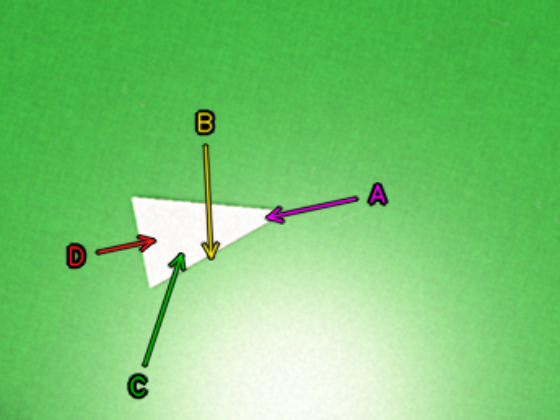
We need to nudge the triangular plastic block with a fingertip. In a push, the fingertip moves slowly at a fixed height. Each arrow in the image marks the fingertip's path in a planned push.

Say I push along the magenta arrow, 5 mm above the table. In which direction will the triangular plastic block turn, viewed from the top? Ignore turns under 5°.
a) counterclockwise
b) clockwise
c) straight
c
